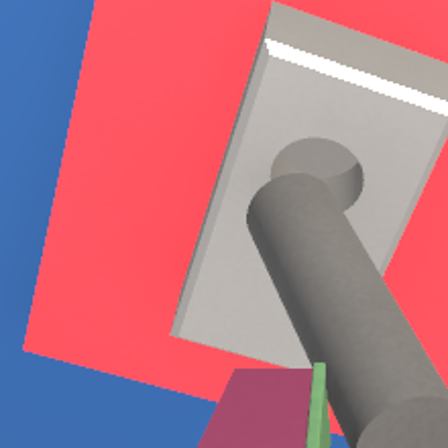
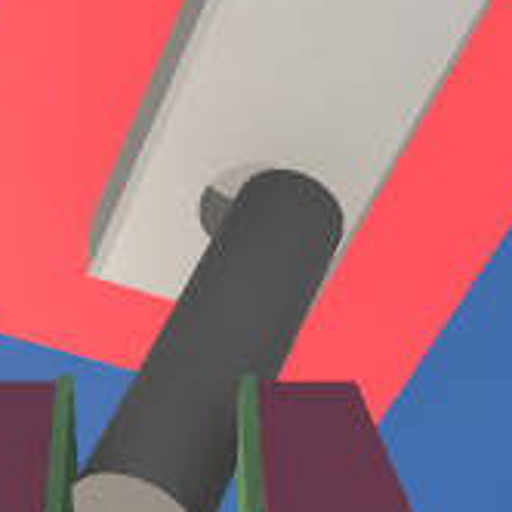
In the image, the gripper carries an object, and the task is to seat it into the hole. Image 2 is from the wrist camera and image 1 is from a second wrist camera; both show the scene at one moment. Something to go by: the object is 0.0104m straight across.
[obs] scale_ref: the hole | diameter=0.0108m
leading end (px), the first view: (291, 213)
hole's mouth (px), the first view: (317, 178)
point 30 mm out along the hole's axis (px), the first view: (298, 348)
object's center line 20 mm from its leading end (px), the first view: (344, 315)
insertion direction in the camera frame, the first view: [0.00, -0.67, 0.75]
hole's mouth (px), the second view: (255, 210)
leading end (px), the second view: (289, 217)
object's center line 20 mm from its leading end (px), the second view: (218, 356)
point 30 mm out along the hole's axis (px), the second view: (271, 435)
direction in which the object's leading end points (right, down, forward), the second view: [0.35, -0.65, 0.68]
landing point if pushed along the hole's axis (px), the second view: (286, 191)
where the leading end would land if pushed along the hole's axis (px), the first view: (293, 194)
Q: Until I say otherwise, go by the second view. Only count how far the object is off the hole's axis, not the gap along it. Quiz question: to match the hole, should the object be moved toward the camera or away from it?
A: Away from it
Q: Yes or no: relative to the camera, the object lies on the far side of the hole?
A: No
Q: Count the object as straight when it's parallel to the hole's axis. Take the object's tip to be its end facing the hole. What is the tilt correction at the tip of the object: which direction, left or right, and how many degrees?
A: Left, 20°
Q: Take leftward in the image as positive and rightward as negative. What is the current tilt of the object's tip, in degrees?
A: -20°
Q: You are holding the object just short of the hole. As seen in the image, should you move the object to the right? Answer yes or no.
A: No
